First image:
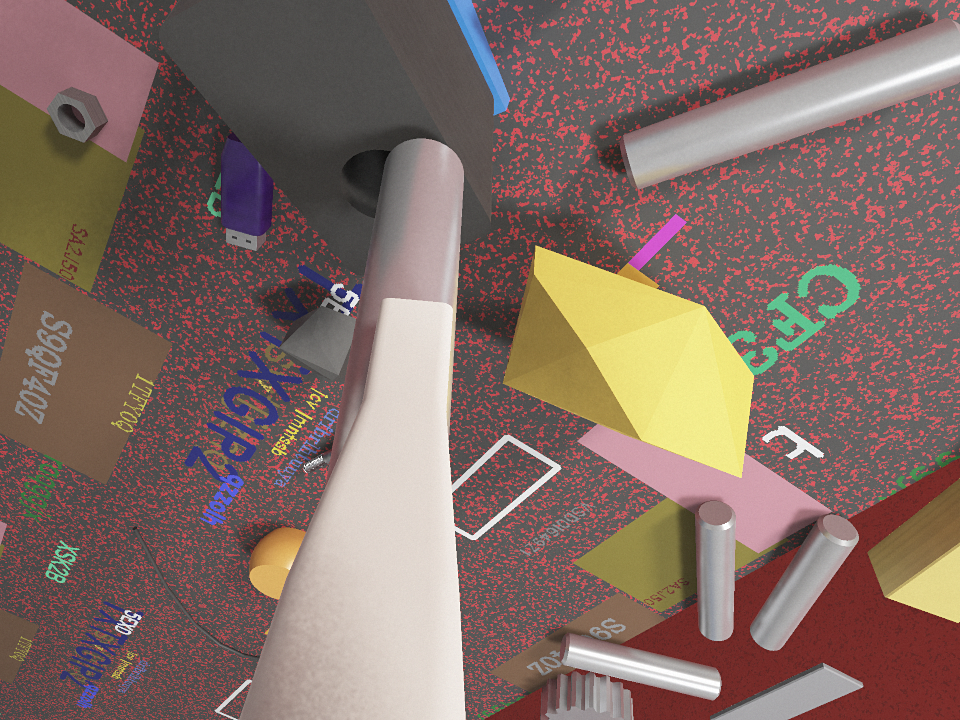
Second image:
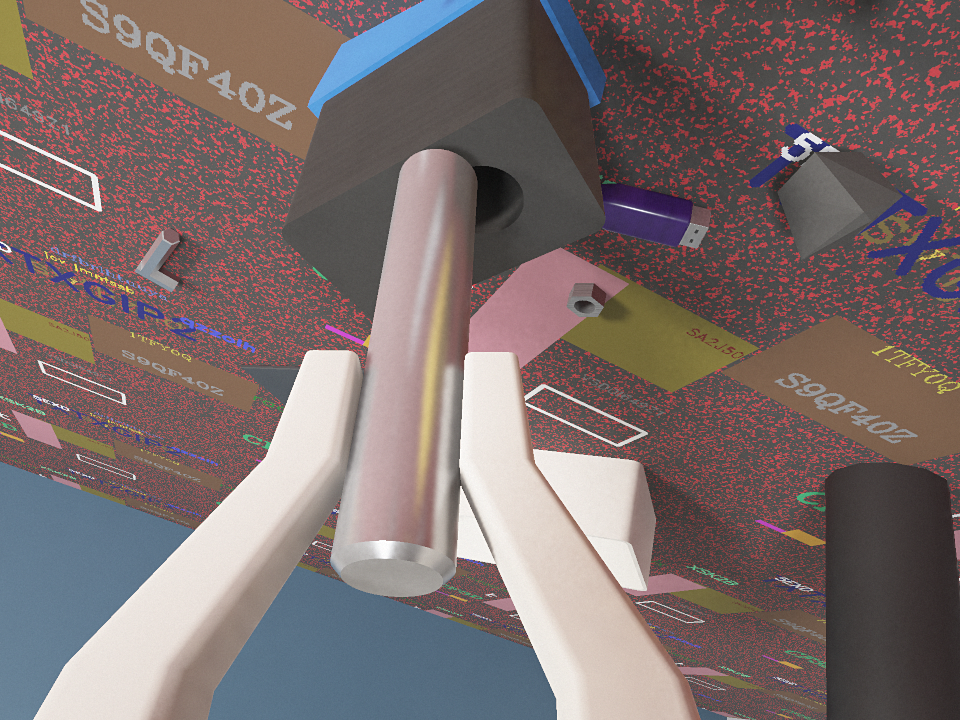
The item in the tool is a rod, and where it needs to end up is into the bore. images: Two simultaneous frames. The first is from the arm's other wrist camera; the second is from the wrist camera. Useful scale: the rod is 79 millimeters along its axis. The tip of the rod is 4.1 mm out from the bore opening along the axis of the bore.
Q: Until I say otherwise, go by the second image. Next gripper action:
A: Move the rod 9 mm right and 8 mm away from the camera. Then slide it straight in.
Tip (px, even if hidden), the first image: (424, 169)
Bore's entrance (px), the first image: (382, 186)
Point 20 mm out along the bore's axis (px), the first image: (370, 253)
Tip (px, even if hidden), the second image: (438, 178)
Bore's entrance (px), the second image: (482, 201)
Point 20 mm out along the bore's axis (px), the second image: (479, 268)
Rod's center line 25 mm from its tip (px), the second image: (428, 267)
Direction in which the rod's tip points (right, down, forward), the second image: [0.03, -0.78, 0.63]
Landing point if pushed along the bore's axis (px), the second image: (440, 166)
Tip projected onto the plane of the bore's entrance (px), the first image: (426, 156)
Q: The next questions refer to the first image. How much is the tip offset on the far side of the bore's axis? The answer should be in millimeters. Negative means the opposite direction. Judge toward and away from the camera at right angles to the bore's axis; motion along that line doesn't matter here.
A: -9
